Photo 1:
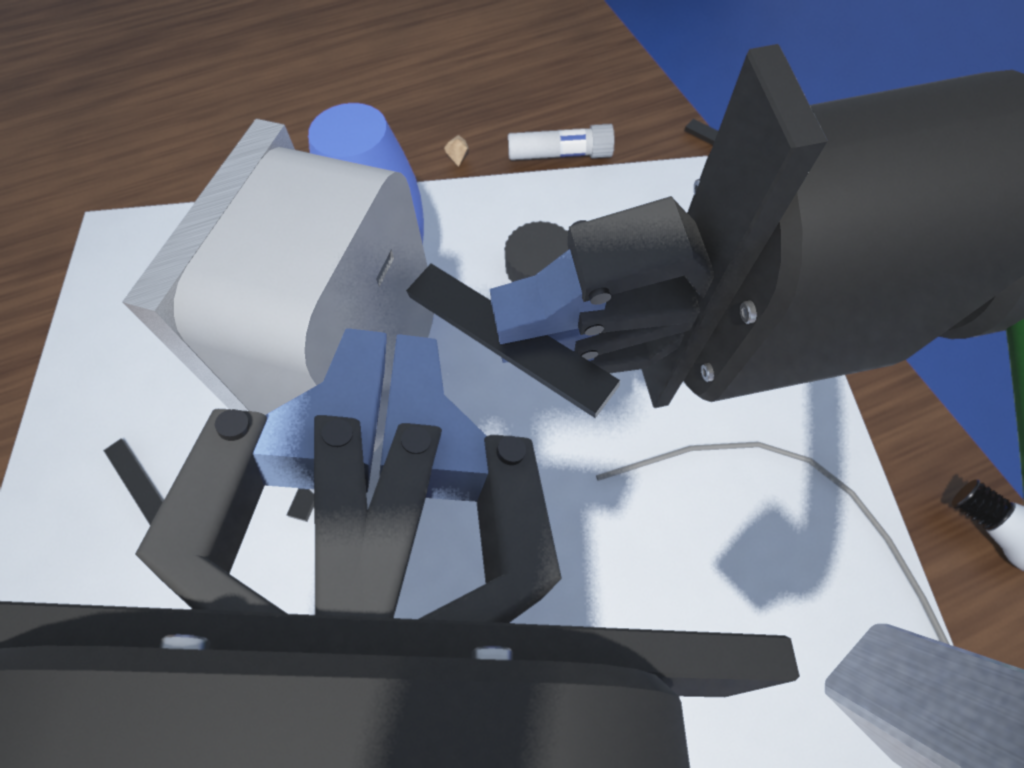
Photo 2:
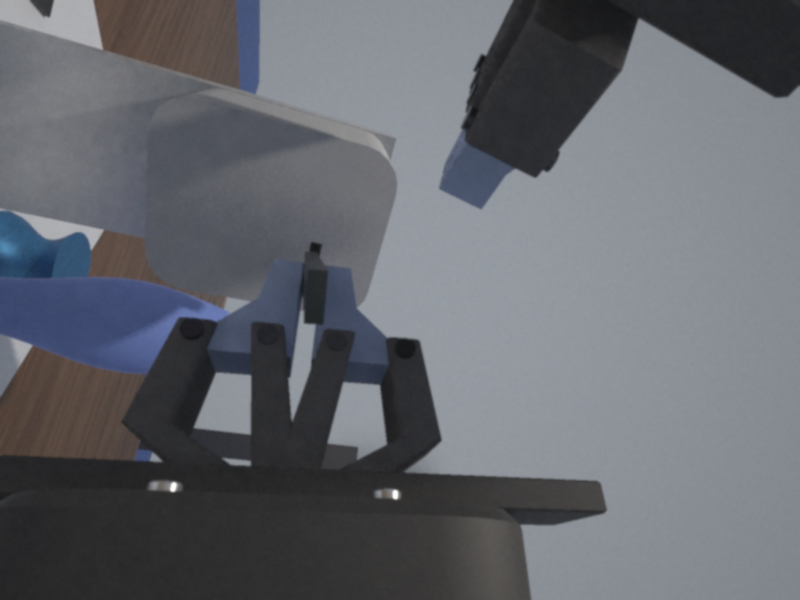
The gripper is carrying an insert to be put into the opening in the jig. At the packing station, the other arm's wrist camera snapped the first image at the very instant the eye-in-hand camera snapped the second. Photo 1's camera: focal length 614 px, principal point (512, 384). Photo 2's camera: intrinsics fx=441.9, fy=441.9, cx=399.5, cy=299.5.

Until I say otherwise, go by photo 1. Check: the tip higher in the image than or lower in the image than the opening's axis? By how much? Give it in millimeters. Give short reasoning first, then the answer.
Tip at (420, 280), opening at (385, 268)
Gap along the axis ≈ 10.0 mm
Pushed straight in, it lands at (385, 271)
Its miss has a component of 3.4 px down in the image
Scale that way ≈ 3.8 px/mm
Offset = 3.4 / 3.8 = 0.9 mm
=> Lower, 0.9 mm
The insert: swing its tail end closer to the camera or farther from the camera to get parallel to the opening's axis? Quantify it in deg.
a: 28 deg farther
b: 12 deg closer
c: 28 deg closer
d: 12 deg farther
d
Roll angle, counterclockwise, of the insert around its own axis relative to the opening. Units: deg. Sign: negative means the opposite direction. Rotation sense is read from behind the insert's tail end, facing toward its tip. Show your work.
Across its tip, its midline runs from (407, 294) to (432, 266)
Matched to the opening, that would run from (407, 292) to (432, 267)
So it's rolled about 6° counterclockwise
=> 6
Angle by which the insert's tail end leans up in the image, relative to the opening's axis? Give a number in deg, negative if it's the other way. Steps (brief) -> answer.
Tip at (420, 280)
50 mm back along its center line: (576, 379)
If it were straight, that would be at (605, 325)
The difference has a component of 57.6 px down in the image
At about 4.1 px/mm, that's 57.6 / 4.1 = 14.0 mm
Its tail end leans asin(14.0 / 50) = 16° that way, so its tip points up in the image
=> -16
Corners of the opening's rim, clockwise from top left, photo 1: (391, 248), (394, 258), (379, 287), (375, 278)
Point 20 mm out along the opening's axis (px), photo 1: (456, 285)
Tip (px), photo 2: (309, 267)
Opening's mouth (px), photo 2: (313, 257)
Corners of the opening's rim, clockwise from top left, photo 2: (310, 241), (322, 244), (316, 271), (305, 269)
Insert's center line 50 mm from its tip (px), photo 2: (314, 290)
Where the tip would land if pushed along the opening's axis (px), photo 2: (311, 255)
